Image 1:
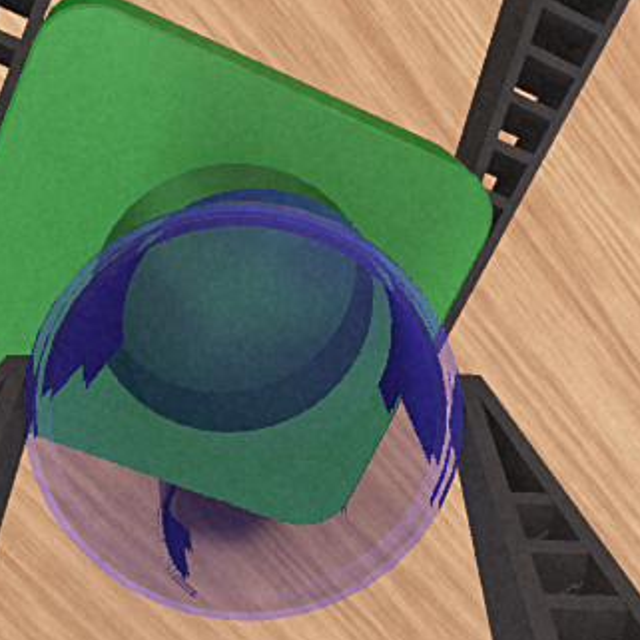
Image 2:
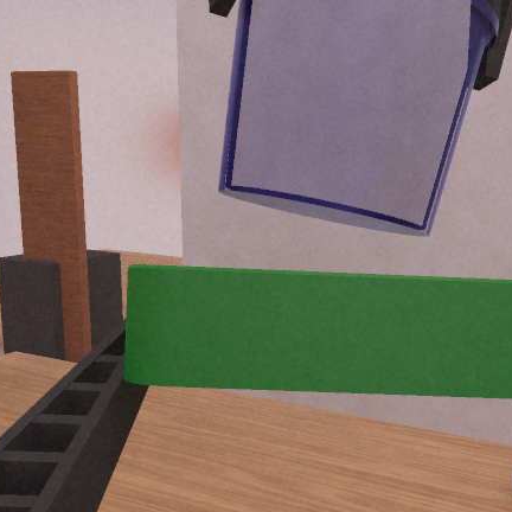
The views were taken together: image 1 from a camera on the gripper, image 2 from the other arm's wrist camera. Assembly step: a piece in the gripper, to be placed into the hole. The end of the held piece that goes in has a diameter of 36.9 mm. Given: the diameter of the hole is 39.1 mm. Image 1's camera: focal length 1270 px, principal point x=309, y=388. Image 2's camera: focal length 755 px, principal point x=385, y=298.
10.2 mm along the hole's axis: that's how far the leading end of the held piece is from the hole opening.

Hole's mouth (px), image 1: x=234, y=303
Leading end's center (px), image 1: x=257, y=329
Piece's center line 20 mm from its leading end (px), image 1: x=250, y=375
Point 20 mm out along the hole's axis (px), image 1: x=247, y=356
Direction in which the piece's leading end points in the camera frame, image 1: [0.00, -0.31, 0.95]
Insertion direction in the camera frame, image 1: [-0.14, -0.39, 0.91]
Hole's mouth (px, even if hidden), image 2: x=334, y=274
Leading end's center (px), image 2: x=325, y=214
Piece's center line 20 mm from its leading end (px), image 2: x=348, y=100
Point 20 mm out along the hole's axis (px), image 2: x=339, y=159
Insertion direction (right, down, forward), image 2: [-0.04, 1.00, 0.02]
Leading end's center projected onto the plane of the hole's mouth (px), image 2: x=323, y=273
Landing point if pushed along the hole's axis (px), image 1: x=250, y=303

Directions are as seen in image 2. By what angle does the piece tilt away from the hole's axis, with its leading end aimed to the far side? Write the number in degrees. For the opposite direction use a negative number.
1

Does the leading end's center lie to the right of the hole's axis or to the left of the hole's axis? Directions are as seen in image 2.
Left

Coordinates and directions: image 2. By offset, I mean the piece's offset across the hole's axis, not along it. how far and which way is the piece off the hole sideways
2 mm left

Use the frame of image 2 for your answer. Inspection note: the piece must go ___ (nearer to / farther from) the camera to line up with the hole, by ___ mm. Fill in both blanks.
Farther from, 1 mm

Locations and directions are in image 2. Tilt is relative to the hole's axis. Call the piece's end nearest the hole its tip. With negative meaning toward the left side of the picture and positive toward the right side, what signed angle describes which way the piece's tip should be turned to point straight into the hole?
+9°

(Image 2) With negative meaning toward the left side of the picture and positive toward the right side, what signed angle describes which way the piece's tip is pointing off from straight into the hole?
-9°

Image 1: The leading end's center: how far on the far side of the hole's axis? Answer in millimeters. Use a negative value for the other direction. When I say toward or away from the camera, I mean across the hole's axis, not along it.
1

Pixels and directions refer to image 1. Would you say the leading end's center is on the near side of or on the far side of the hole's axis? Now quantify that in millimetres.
1 mm to the far side

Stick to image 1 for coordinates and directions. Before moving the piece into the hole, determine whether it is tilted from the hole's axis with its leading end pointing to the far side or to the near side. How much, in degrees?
7° to the far side

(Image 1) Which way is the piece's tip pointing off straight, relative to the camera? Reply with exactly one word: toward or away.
away
